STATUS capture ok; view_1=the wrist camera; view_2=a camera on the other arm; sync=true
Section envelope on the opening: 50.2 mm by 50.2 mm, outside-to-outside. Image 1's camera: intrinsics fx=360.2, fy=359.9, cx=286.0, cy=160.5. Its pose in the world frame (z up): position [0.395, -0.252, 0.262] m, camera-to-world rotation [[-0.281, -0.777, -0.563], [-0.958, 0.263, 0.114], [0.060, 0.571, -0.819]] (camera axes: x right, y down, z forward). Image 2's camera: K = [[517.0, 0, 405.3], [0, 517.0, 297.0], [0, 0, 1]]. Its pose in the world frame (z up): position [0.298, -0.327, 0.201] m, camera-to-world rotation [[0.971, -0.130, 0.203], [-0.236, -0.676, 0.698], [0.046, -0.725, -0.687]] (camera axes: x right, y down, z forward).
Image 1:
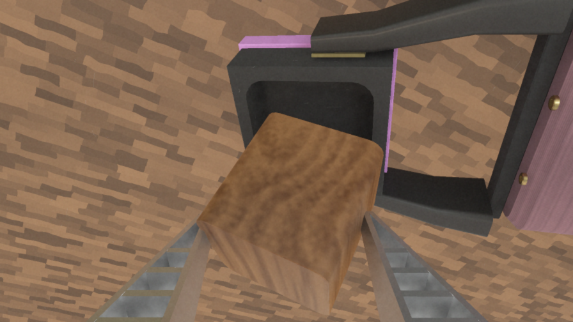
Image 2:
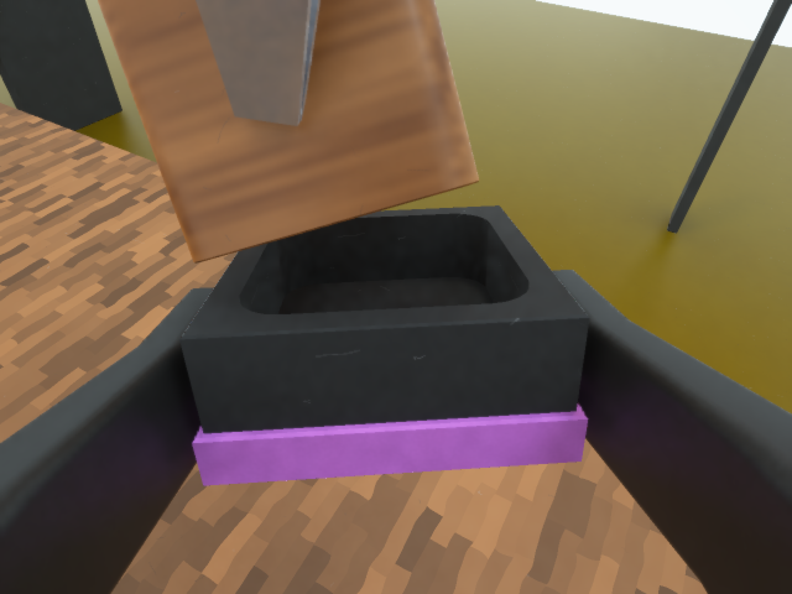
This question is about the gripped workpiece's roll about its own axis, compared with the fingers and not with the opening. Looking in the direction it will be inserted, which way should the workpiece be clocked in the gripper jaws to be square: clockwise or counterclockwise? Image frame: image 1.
Clockwise
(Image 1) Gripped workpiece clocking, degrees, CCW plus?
+6°
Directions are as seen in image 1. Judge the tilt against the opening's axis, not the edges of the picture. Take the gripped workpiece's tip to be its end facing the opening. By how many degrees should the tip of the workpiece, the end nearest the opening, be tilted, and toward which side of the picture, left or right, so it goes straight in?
10° to the left
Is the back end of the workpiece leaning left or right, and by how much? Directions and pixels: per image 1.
Left, 10°
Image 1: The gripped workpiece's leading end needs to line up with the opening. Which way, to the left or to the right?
Left
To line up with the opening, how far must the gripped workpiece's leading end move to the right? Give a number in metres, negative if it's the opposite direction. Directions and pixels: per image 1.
-0.008
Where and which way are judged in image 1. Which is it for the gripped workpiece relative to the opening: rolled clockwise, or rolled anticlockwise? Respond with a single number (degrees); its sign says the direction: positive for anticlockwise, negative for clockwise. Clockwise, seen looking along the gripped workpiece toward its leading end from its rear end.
-6
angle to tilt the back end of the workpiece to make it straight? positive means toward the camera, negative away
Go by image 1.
+17°
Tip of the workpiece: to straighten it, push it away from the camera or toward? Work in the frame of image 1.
Away
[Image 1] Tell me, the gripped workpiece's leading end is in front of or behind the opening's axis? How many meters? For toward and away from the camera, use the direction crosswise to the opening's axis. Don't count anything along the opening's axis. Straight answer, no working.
Behind, 0.003 m
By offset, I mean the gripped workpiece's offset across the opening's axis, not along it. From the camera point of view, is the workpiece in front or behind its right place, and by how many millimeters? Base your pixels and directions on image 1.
Behind, 3 mm
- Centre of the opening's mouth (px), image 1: (310, 136)
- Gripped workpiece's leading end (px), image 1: (323, 163)
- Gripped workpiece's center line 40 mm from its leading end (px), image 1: (277, 250)
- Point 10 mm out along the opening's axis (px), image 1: (305, 151)
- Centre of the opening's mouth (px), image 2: (383, 253)
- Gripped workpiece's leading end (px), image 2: (353, 216)
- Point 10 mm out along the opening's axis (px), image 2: (381, 204)
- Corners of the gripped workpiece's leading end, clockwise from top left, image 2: (179, 268), (277, 236), (468, 181), (482, 181)
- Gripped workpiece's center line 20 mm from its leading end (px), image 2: (319, 104)
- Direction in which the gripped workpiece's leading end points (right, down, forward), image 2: [0.27, 0.94, 0.19]
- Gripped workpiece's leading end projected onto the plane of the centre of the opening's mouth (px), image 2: (356, 267)
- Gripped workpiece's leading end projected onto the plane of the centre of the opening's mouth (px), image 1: (327, 147)
